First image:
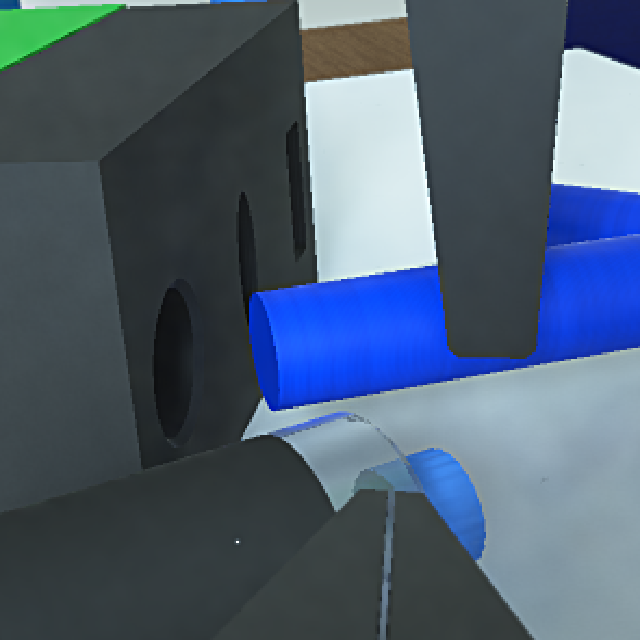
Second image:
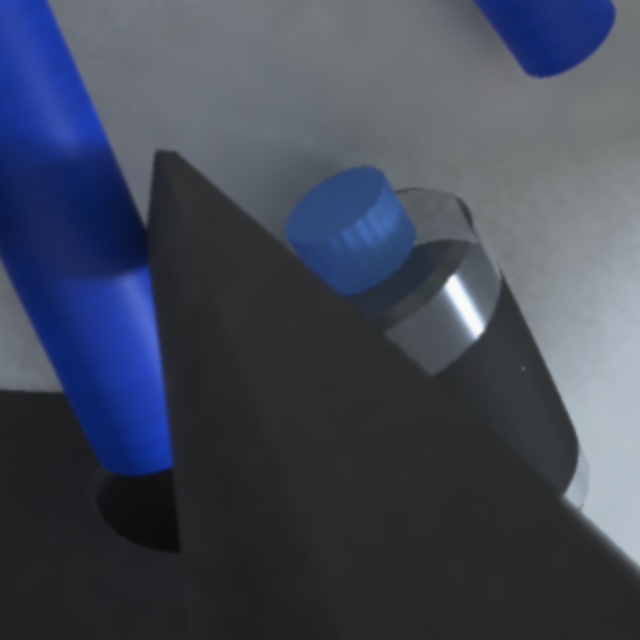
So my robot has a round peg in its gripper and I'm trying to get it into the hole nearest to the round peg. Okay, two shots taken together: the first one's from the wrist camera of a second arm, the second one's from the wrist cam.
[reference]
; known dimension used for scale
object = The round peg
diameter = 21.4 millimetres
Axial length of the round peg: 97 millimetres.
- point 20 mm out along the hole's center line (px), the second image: [193, 399]
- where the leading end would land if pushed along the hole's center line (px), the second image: [146, 495]
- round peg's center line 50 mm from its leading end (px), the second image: [35, 161]
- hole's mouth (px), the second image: [175, 495]
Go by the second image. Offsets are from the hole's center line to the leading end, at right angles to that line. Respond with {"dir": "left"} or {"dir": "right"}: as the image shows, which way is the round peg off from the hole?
{"dir": "left"}
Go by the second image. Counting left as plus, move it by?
-5.0 mm
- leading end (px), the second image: [157, 429]
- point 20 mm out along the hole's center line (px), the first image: [291, 365]
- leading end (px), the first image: [263, 352]
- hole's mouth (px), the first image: [180, 363]
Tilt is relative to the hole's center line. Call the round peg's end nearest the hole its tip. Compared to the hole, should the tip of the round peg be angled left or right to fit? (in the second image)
Left.
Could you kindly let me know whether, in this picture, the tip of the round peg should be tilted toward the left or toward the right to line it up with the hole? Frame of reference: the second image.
The tip should be tilted toward the left.
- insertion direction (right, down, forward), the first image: [-0.97, -0.02, 0.22]
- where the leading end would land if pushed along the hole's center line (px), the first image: [188, 351]
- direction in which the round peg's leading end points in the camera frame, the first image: [-0.97, 0.17, -0.20]
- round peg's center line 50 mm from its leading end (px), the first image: [524, 309]
